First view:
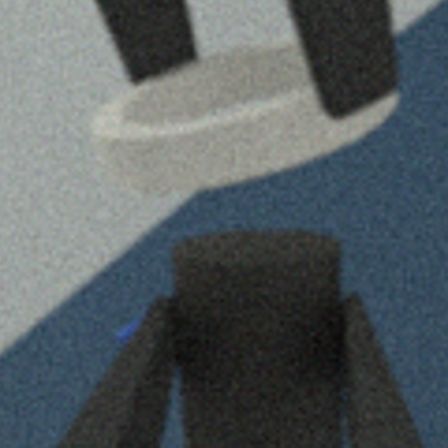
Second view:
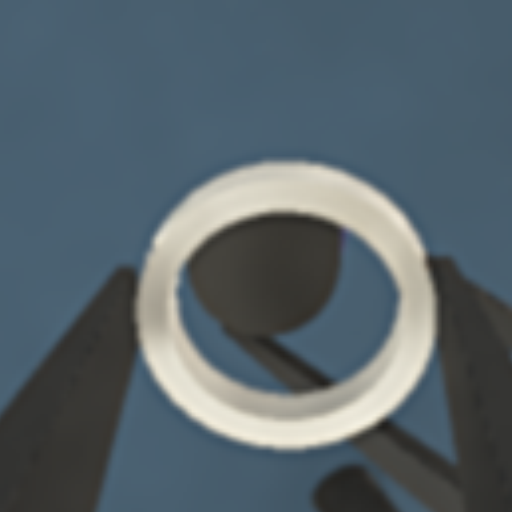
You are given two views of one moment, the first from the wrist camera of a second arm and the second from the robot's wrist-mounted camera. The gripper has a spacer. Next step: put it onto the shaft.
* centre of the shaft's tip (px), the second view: (263, 261)
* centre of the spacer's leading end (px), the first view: (250, 131)
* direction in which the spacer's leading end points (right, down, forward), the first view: [0.25, 0.88, 0.40]
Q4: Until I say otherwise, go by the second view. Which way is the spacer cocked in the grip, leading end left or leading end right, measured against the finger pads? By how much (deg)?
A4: 0°
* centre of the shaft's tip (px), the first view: (256, 245)
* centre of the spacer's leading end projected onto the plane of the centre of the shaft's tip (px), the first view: (254, 254)
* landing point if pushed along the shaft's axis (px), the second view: (292, 283)
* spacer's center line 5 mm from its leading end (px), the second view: (286, 313)
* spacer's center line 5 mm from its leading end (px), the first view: (240, 95)
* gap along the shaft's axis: 16.6 mm
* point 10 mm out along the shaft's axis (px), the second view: (258, 267)
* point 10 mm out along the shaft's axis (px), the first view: (254, 174)
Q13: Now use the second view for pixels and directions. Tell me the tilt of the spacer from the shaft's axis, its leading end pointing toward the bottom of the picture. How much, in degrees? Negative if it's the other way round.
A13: -17
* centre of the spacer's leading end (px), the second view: (287, 298)
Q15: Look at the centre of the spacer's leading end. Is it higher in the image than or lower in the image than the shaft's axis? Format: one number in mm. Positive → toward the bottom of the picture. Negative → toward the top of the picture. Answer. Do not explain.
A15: +3.5
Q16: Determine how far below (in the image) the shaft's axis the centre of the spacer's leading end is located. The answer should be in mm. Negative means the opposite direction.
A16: +3.5
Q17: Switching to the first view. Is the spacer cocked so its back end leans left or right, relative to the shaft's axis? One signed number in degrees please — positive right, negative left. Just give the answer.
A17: -13
